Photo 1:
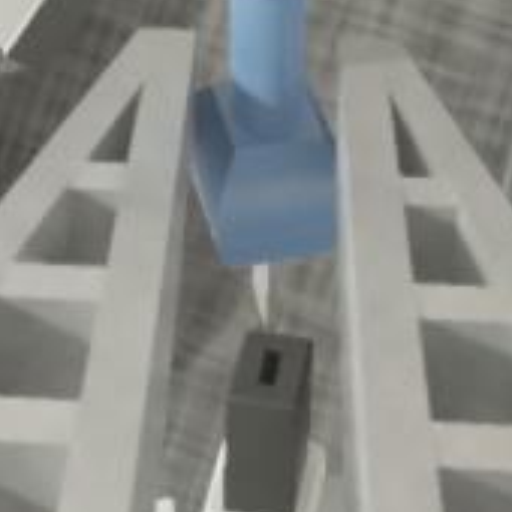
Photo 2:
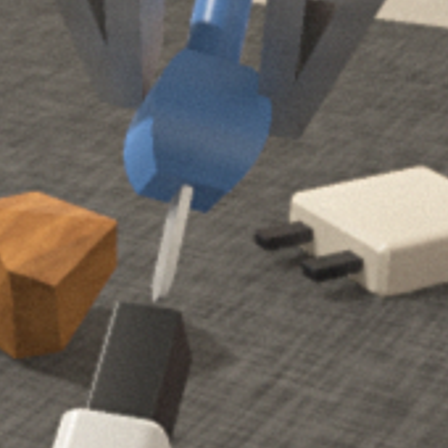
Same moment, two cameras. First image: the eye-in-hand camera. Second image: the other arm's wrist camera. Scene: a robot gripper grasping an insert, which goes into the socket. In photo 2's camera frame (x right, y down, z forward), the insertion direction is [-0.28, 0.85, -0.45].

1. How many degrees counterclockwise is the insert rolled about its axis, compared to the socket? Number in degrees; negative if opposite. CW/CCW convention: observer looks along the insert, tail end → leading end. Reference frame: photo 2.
24

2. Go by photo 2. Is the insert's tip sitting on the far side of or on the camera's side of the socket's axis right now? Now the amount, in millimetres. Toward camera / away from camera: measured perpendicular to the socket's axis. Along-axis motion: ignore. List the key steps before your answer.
Photo 2: leading end at [158, 299], socket at [155, 327]
Photo 1: leading end at [265, 317], socket at [270, 365]
Let g be the gap along the axis, d the offset away from photo 2's camera, and s the offset to the right in photo 2
s ≈ -0.4 mm
In photo 2 it looks 2.5 mm out along the axis: 0.89 g - 0.45 d = 2.5
In photo 1 it looks 3.7 mm out along the axis: 0.8 g + 0.6 d + 0.07 s = 3.7
Solving: g = 3.6 mm, d = 1.5 mm
Answer: Far side, 1.5 mm

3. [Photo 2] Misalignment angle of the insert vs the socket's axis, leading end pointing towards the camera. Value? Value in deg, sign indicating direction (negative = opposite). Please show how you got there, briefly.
Leading end at [158, 299]
20 mm back along its center line: [203, 96]
If it were straight, that would be at [207, 120]
The difference has a component of 27.2 px towards the camera
At about 6.16 px/mm, that's 27.2 / 6.16 = 4.4 mm
Its tail end leans asin(4.4 / 20) = 13° that way, so its leading end points away from the camera
Answer: -13

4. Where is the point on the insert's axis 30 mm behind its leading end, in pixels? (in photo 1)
[266, 29]

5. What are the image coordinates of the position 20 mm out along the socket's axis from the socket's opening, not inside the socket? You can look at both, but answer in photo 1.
[279, 149]

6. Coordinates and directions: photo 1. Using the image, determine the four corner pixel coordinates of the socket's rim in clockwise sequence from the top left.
[268, 347], [282, 349], [273, 384], [258, 382]

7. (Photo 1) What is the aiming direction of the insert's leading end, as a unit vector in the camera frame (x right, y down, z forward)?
[0.03, 0.82, 0.57]

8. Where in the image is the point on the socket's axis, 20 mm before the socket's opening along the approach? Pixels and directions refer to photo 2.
[205, 143]

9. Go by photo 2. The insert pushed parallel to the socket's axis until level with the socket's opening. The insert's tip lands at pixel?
[149, 334]

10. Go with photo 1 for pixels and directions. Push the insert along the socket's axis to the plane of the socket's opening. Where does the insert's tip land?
[264, 353]
